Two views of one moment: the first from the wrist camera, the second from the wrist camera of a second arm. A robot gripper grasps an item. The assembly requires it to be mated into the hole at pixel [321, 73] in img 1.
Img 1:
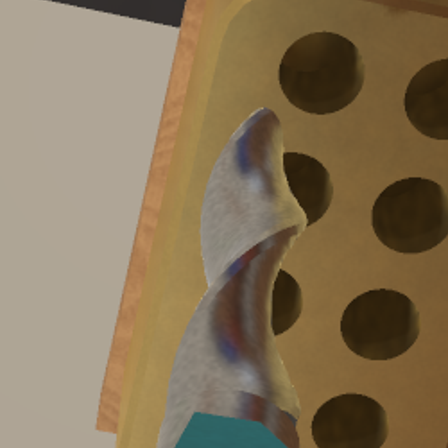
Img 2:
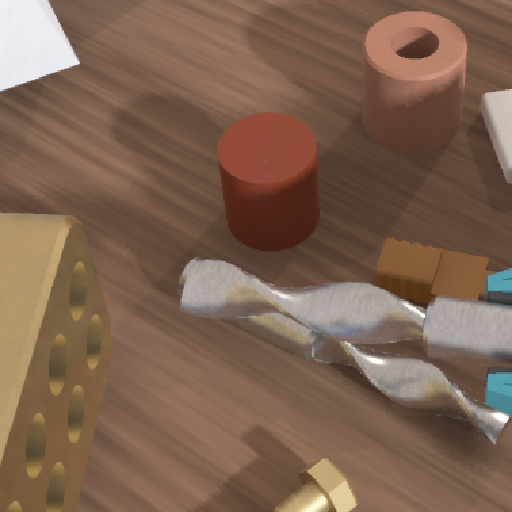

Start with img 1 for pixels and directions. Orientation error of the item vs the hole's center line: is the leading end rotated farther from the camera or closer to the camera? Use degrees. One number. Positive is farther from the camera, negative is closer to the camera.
-8
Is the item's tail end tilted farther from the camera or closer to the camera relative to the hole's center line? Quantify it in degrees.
Farther, 8°
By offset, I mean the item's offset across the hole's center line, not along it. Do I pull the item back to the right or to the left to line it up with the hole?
right
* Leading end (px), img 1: (261, 149)
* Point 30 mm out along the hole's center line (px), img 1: (347, 144)
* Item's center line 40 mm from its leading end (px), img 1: (237, 364)
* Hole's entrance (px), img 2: (78, 290)
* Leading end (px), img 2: (189, 285)
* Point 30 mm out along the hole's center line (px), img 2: (216, 298)
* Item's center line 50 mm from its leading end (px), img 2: (433, 325)
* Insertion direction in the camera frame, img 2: [-0.99, -0.04, 0.13]
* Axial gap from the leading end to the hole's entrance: 26 mm
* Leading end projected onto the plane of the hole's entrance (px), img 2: (65, 278)
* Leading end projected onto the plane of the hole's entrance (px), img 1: (252, 87)
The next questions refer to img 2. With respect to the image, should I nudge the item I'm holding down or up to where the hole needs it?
down
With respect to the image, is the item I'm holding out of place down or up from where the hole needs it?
up
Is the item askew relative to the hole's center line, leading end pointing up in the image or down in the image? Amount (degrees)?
Up, 6°
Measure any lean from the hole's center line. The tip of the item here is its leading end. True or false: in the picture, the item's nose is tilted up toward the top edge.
True
